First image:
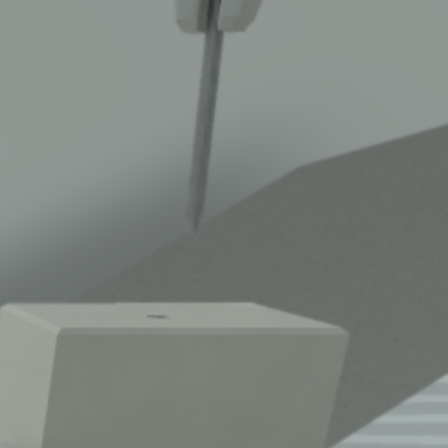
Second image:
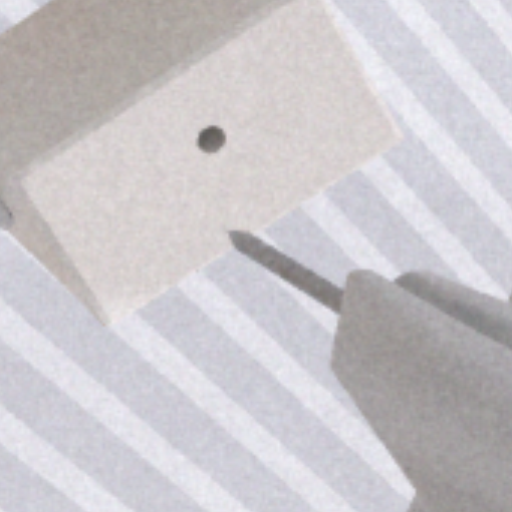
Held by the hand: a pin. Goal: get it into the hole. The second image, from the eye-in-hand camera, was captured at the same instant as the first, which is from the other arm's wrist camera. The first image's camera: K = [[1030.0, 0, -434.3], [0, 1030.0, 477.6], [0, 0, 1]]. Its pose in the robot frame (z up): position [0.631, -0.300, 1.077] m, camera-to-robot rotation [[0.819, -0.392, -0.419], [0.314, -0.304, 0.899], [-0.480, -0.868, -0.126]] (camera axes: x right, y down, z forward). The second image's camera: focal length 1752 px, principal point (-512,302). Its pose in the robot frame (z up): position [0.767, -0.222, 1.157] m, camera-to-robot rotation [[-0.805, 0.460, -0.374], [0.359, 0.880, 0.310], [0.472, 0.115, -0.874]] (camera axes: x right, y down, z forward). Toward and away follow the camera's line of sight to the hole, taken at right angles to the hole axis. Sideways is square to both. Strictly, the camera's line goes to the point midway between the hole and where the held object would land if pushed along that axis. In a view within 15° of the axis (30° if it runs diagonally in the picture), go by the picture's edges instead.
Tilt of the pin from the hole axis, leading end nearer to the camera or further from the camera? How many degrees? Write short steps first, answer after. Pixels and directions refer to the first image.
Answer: If it were straight, the pin would be seen about 85° from end-on
It's seen about 86° from end-on
Its rear end leans 86 - 85 = 1° further from the camera, so its leading end points nearer to the camera
Final answer: 1° nearer
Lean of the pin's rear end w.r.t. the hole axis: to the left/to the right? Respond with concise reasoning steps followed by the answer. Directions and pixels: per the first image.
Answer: Leading end at (191,238)
20 mm back along its center line: (211,61)
If it were straight, that would be at (223,61)
The difference has a component of 11.9 px to the left
At about 10.13 px/mm, that's 11.9 / 10.13 = 1.2 mm
Its rear end leans asin(1.2 / 20) = 3° that way, so its leading end points to the right
Final answer: Left
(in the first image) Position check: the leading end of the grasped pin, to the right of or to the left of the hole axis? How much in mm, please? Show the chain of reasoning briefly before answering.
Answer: Leading end at (191,238), hole at (158,316)
Gap along the axis ≈ 8.7 mm
Pushed straight in, it lands at (179,310)
Its miss has a component of 19.2 px to the right
Scale that way ≈ 9.42 px/mm
Offset = 19.2 / 9.42 = 2.0 mm
Final answer: 2.0 mm right
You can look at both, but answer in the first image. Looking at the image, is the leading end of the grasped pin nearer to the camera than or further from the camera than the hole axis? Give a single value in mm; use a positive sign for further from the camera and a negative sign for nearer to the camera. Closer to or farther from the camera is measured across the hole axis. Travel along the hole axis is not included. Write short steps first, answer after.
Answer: The first image: leading end at (191,238), hole at (158,316)
The second image: leading end at (228,232), hole at (211,139)
Let g be the gap along the axis, d the offset away from the first image's camera, and s the offset to the right in the first image
s ≈ 2.0 mm
In the first image it looks 9.5 mm out along the axis: 0.99 g + 0.15 d = 9.5
In the second image it looks 6.1 mm across the axis (down is positive): 0.78 d + 0.62 s = 6.1
Solving: g = 8.7 mm, d = 6.2 mm
Final answer: 6.2
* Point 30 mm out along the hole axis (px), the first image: (205,46)
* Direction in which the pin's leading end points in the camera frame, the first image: [0.05, 0.96, 0.27]
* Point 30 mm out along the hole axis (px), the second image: (368,233)
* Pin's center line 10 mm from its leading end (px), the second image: (284,267)
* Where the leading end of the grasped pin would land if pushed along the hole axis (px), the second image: (191,205)
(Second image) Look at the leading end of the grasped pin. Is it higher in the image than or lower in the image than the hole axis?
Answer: Lower
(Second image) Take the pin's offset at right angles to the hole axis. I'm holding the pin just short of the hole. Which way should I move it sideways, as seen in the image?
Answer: Right.
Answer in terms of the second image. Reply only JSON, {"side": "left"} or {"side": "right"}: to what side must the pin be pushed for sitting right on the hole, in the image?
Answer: {"side": "right"}
